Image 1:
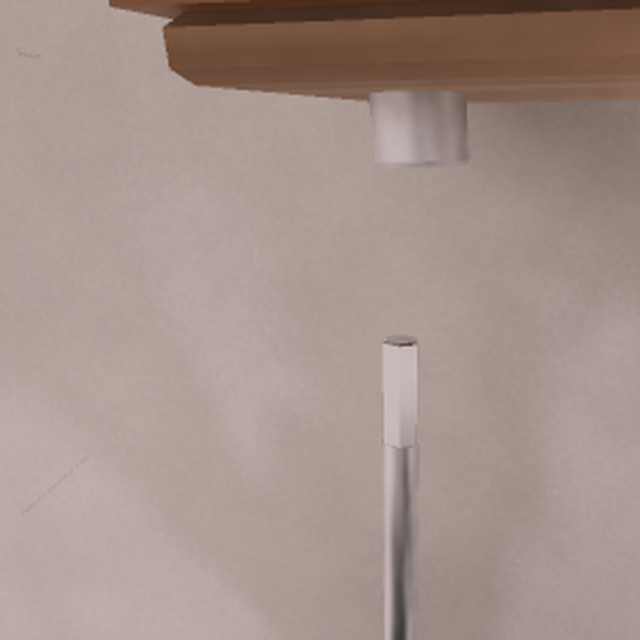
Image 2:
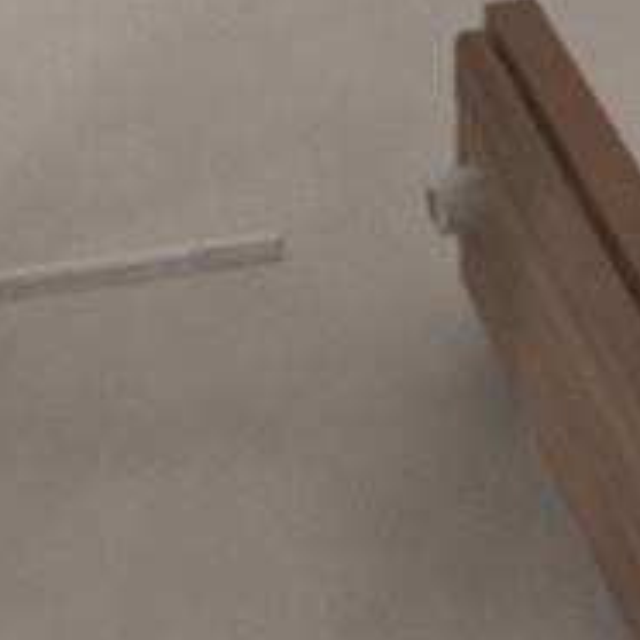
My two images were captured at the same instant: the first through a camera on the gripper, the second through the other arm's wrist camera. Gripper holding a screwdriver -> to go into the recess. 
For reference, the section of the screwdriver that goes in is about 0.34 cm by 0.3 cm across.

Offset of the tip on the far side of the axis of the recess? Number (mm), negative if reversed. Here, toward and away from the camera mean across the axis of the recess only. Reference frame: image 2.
+8.9

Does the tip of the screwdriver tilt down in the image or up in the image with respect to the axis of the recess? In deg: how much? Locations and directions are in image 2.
Down, 3°

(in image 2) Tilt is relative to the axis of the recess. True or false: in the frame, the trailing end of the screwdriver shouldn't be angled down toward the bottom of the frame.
False

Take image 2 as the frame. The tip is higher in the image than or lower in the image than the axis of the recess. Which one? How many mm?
Lower, 1.1 mm

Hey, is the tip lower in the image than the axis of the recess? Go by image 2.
Yes

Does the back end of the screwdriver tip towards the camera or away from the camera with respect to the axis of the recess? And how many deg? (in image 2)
Away, 6°

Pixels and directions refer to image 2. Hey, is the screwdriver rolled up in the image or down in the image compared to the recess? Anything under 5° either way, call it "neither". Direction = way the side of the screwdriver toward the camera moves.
Up

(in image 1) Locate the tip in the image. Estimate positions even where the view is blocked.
[400, 339]

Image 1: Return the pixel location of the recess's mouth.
[423, 166]

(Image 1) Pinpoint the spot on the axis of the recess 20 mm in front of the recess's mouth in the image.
[445, 415]

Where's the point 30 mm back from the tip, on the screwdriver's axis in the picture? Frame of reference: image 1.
[400, 617]

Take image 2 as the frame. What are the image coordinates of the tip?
[282, 245]

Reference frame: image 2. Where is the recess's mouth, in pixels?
[432, 205]

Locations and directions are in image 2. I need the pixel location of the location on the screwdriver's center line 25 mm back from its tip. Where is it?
[50, 279]

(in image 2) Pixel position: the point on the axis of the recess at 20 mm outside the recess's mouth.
[245, 242]

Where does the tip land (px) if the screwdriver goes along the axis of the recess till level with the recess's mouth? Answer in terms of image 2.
[418, 218]

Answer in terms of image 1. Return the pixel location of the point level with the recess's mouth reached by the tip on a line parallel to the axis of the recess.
[383, 164]

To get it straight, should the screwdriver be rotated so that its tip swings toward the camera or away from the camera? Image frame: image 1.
Away from the camera
